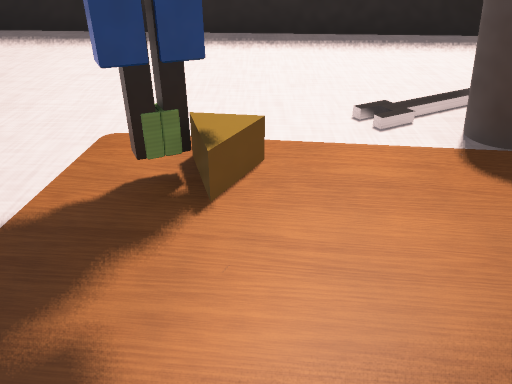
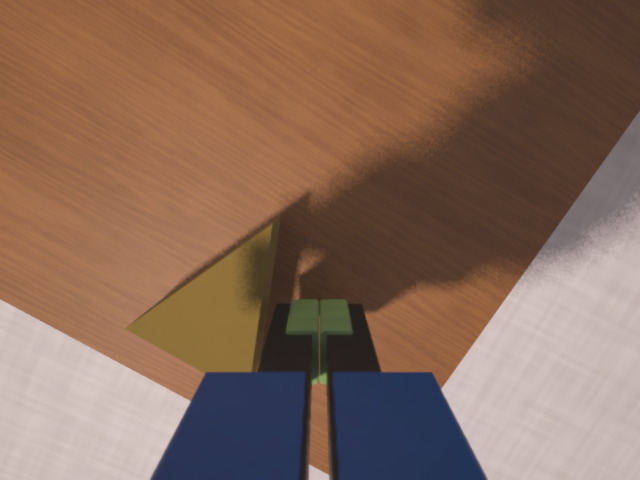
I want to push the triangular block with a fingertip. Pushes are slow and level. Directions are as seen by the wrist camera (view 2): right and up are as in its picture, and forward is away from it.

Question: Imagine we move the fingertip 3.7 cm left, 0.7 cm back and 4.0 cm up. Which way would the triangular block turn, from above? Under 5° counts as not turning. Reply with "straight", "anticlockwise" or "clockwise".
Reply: anticlockwise

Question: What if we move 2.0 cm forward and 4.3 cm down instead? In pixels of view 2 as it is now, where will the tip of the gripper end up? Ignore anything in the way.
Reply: [319, 414]

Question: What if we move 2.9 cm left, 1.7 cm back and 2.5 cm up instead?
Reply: [231, 258]

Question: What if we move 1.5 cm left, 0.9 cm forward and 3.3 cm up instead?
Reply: [280, 233]
